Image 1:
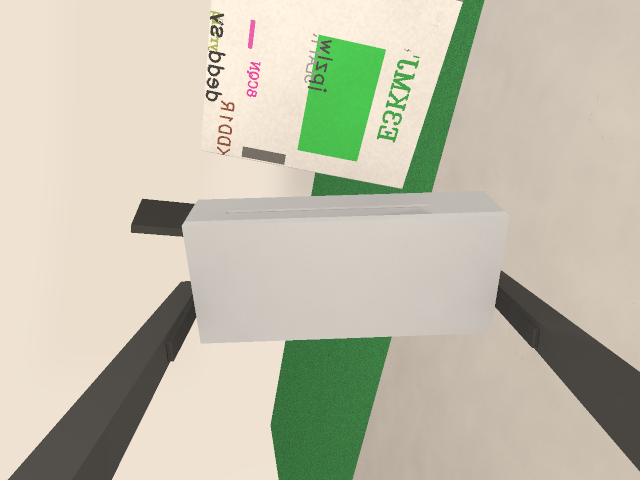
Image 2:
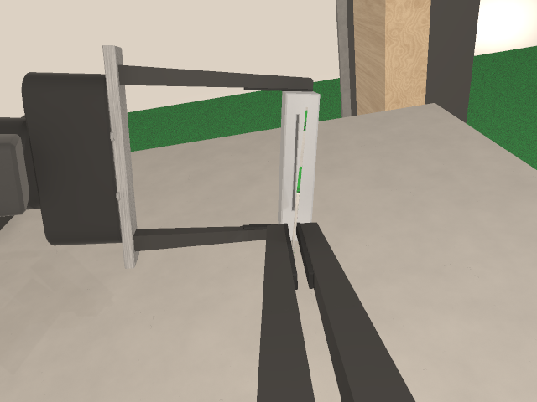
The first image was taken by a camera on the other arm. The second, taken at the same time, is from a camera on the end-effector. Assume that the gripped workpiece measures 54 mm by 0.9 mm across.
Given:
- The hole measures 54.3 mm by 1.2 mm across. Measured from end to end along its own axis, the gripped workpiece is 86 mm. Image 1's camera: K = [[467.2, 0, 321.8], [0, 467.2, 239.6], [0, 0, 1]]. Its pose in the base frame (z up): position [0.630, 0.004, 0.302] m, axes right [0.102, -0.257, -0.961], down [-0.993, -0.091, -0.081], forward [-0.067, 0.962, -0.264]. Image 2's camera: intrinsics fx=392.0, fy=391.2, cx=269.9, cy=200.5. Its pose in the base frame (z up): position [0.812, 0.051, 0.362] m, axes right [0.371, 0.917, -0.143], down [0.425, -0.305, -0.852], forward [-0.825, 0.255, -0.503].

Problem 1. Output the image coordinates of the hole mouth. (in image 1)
(328, 208)
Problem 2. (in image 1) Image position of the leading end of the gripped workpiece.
(303, 169)
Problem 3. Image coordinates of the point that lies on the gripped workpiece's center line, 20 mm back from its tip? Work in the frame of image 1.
(318, 94)
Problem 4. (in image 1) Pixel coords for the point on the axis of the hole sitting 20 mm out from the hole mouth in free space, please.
(327, 134)
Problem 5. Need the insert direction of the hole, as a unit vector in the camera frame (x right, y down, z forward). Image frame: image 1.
[0.02, 0.91, 0.42]
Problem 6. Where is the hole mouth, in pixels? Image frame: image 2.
(295, 164)
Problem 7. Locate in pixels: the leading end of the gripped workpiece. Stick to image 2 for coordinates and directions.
(302, 157)
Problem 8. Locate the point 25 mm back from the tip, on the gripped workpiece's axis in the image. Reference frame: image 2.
(300, 179)
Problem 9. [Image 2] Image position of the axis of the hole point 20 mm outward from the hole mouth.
(298, 173)
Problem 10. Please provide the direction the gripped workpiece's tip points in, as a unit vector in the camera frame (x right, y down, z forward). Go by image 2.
[0.11, -0.51, 0.85]
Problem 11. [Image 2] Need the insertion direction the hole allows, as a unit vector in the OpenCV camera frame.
[-0.02, -0.32, 0.95]
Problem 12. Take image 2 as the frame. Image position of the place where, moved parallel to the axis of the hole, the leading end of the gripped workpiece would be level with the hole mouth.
(300, 153)
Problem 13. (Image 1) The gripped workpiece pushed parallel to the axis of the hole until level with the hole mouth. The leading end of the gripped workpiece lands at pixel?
(305, 206)
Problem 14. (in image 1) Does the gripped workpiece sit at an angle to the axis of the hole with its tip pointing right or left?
left
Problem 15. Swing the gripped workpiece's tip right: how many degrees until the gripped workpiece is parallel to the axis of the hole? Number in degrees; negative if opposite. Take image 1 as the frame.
13
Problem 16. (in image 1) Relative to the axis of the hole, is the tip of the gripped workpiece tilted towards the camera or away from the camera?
away
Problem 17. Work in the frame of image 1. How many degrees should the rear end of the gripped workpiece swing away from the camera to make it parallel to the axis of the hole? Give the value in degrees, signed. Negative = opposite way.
7
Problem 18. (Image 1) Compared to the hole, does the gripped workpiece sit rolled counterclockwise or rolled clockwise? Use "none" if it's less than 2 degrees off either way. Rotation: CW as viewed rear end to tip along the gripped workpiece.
none
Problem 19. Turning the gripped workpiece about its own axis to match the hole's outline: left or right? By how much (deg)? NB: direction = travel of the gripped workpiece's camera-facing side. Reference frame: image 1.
2 degrees right
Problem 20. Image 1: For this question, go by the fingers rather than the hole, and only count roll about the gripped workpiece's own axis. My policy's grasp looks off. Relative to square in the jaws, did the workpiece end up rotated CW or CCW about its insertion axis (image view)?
CW
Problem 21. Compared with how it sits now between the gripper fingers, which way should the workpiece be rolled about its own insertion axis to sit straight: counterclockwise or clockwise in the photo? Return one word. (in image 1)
counterclockwise
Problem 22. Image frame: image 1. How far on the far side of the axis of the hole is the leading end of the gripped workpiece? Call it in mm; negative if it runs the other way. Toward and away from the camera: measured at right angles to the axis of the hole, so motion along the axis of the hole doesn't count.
2.4
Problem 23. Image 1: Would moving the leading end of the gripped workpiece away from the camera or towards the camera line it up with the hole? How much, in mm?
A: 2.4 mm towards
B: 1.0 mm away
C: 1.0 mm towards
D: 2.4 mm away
A
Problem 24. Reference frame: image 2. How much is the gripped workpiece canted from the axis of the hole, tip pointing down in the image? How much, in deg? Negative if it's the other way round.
-12
